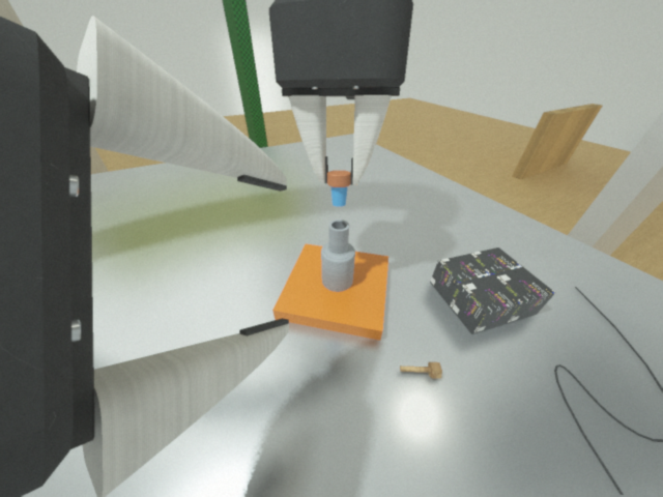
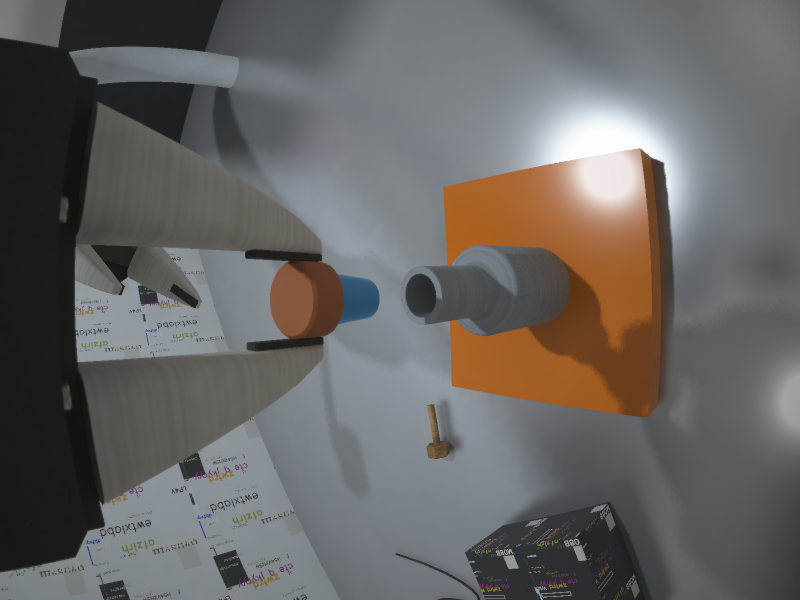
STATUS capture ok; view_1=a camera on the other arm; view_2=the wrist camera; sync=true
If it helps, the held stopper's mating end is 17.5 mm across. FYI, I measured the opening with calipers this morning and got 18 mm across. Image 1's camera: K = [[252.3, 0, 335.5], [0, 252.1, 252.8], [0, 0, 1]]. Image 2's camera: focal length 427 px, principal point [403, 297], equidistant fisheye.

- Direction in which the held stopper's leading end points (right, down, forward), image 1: [0.00, 0.87, 0.50]
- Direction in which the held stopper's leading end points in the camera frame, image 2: [0.61, -0.01, 0.79]
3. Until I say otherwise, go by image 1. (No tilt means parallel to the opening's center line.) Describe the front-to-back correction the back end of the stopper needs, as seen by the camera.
Leaning toward the camera
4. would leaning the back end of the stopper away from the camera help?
no
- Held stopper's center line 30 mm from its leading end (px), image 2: [300, 299]
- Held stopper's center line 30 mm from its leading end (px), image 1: [339, 176]
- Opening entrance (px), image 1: [339, 225]
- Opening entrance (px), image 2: [420, 295]
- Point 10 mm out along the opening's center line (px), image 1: [339, 217]
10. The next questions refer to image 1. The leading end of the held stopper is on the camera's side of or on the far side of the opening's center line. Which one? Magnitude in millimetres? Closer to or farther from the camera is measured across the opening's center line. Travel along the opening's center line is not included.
Camera's side, 0.6 mm
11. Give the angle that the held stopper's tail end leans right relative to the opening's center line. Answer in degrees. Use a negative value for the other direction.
-1
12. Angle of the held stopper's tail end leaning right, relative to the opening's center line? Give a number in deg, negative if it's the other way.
-1
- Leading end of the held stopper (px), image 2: [364, 298]
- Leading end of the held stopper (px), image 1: [339, 204]
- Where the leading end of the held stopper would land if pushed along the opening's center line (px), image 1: [338, 225]
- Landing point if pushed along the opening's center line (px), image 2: [418, 294]
